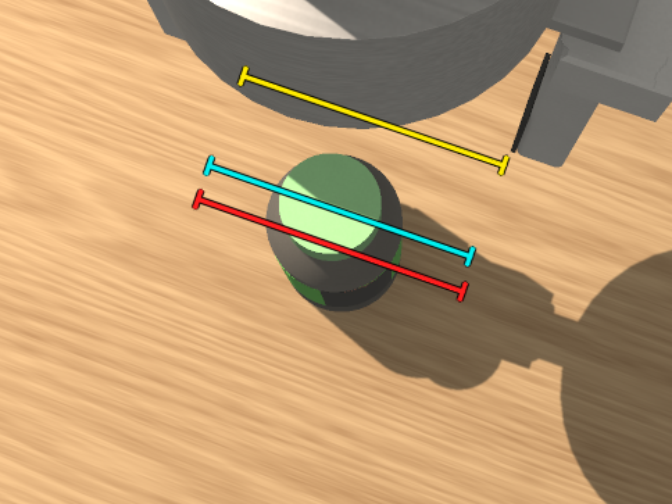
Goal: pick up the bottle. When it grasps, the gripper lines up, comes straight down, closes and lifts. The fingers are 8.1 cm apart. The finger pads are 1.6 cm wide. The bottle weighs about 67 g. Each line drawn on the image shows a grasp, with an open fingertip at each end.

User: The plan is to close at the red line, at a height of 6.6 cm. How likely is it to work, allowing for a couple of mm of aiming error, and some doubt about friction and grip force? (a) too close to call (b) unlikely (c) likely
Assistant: c
